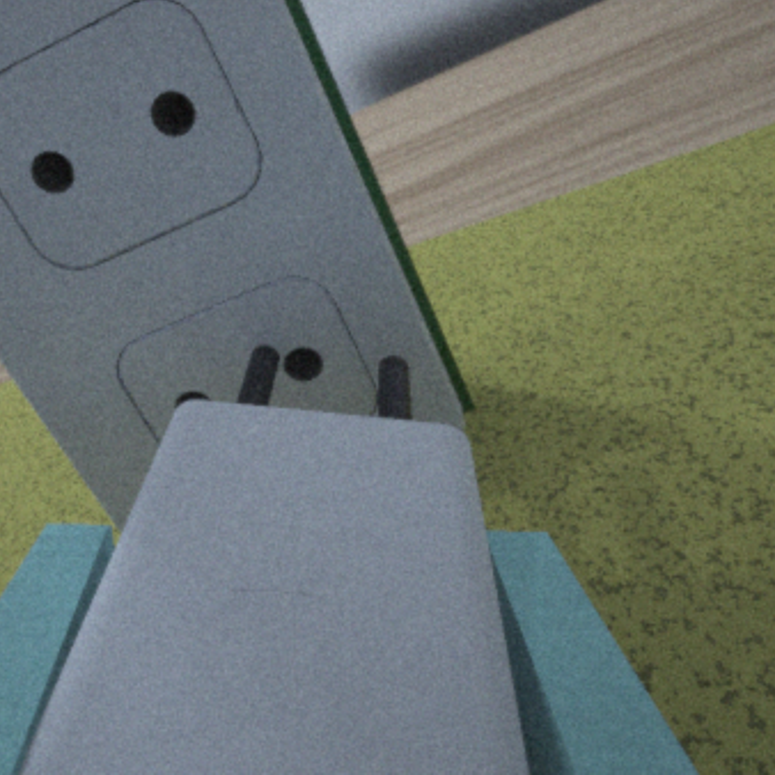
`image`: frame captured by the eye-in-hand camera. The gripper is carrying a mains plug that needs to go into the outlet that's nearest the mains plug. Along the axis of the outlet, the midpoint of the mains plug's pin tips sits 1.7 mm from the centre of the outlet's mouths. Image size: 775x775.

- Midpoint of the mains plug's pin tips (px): (328, 359)
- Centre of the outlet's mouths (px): (247, 386)
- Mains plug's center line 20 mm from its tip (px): (315, 468)
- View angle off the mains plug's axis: 39°
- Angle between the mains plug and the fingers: 11°
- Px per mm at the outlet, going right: 6.4
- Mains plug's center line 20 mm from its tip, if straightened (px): (338, 452)
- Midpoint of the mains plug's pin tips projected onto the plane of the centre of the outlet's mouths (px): (328, 353)
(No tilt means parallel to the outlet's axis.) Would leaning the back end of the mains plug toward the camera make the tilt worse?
No
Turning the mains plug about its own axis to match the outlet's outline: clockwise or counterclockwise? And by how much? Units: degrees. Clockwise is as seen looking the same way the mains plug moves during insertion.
Counterclockwise, 25°
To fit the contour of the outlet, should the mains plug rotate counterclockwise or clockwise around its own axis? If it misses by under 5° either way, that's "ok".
Counterclockwise
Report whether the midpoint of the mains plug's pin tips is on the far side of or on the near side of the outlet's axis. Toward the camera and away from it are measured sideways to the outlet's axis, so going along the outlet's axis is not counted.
Near side
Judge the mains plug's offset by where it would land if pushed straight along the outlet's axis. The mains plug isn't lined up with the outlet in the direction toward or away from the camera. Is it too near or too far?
Too near
